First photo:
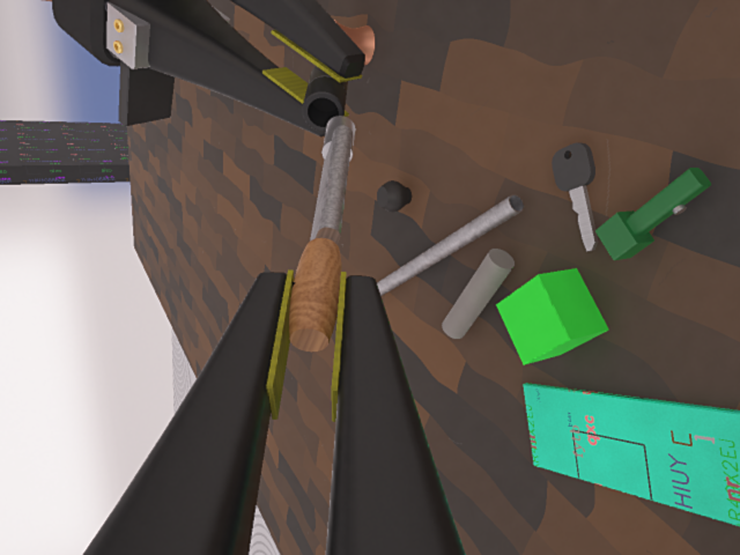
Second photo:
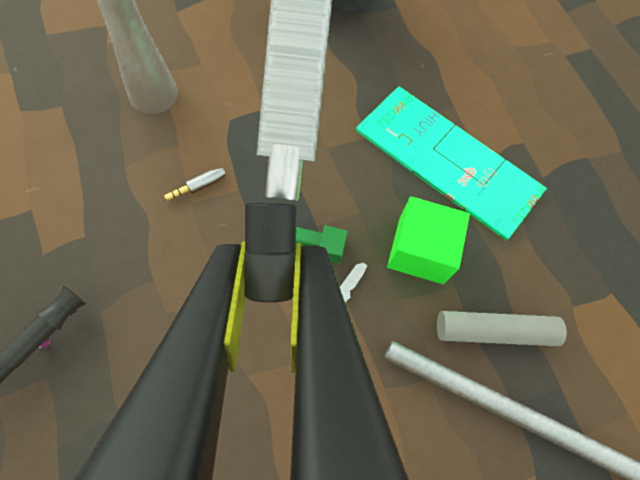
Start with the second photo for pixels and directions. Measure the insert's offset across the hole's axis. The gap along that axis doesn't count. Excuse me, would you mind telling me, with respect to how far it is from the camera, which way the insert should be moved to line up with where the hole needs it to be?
Nearer the camera
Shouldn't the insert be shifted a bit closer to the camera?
Yes
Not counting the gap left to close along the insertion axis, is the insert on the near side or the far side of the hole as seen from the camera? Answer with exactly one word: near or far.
far
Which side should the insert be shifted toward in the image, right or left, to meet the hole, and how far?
Left, 2.8 mm
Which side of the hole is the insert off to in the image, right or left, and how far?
Right, 2.8 mm
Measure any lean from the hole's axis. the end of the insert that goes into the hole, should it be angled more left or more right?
right
